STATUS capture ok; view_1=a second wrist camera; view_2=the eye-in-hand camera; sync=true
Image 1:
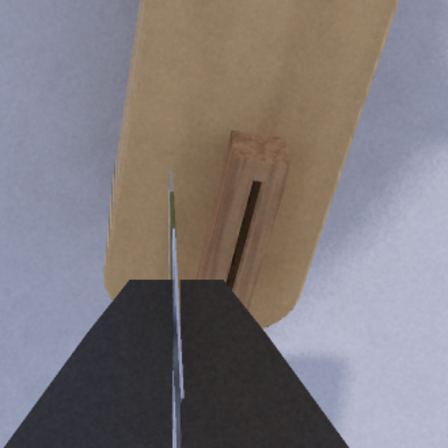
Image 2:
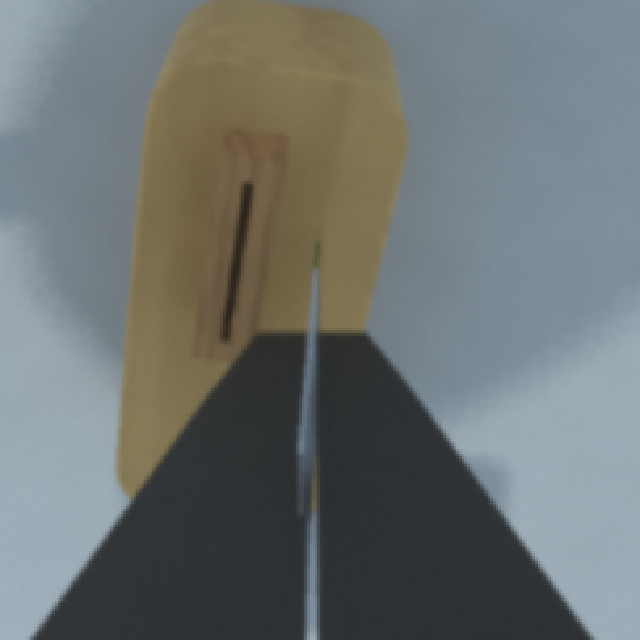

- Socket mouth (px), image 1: [240, 248]
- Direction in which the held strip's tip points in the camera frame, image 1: [-0.04, -0.69, 0.73]
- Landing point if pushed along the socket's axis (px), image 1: [170, 221]
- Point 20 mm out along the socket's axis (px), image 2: [220, 385]
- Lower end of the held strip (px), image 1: [170, 230]
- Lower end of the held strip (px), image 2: [318, 310]
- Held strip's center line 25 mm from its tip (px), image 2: [309, 446]
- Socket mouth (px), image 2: [236, 267]
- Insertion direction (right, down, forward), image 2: [0.01, -0.54, 0.84]
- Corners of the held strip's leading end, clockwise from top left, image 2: [316, 229], [321, 229], [320, 384], [316, 384]
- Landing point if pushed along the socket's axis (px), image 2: [318, 300]
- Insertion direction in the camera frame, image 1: [-0.01, -0.60, 0.80]
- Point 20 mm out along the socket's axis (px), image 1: [252, 361]

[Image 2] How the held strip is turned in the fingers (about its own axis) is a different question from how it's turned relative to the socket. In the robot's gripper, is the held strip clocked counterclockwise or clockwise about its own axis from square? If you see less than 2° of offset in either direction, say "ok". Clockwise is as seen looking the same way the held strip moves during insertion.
ok

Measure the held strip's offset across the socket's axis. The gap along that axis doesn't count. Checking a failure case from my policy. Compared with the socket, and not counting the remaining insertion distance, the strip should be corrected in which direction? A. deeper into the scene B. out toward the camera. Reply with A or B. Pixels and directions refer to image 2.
B

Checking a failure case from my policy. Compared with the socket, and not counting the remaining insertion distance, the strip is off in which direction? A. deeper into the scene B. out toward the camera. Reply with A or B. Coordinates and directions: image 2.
A
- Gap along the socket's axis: 0.0019 m

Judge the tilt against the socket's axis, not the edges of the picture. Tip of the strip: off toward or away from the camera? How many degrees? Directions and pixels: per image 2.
Away, 7°

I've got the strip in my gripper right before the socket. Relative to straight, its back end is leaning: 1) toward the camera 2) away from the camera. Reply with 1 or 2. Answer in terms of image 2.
1

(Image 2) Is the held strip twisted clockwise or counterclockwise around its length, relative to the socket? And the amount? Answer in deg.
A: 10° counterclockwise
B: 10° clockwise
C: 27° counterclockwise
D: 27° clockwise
A

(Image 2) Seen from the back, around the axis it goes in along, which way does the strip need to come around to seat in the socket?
Clockwise
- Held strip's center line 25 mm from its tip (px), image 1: [178, 402]

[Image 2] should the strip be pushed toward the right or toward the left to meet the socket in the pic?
toward the left

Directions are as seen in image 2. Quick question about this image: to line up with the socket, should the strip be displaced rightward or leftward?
It should be displaced leftward.
